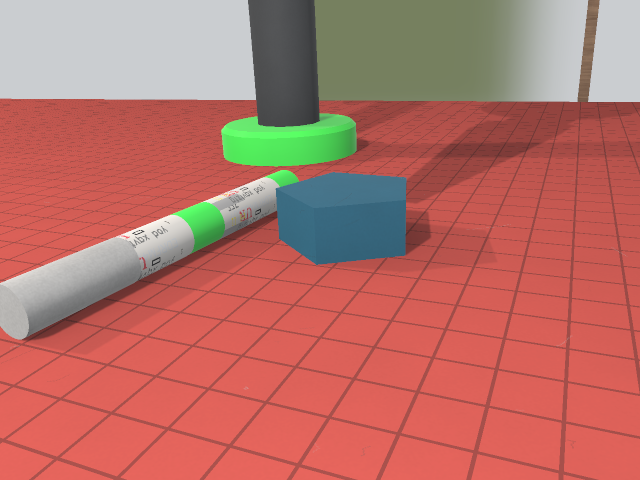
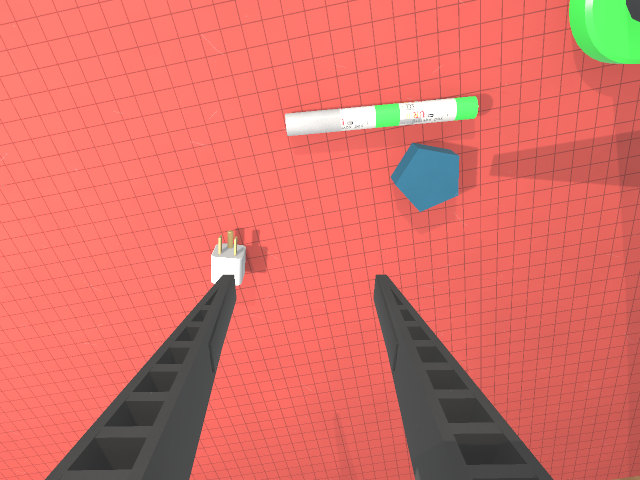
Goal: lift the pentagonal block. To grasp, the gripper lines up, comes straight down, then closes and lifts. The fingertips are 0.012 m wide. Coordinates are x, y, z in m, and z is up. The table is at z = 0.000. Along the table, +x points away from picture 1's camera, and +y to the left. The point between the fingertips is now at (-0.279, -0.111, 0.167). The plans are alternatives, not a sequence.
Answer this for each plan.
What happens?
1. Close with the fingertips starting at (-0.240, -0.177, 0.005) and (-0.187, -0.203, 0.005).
It slips out as the fingers close.
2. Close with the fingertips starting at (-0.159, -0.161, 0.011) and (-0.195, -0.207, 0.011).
A finger catches its edge, and pushes it aside.
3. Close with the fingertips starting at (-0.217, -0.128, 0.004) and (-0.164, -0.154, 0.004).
A finger catches its edge, and pushes it aside.
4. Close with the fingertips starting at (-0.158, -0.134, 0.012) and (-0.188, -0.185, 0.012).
A finger hits the pentagonal block on the way in.
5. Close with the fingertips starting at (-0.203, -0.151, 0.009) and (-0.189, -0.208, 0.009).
A finger hits the pentagonal block on the way in.
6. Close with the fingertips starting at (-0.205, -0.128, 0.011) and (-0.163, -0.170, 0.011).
It's held firmly, and lifts cleanly.
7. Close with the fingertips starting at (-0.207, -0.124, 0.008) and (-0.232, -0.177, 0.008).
It slips out as the fingers close.
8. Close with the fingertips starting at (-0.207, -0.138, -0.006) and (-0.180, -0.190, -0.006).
A finger hits the table on the way in.
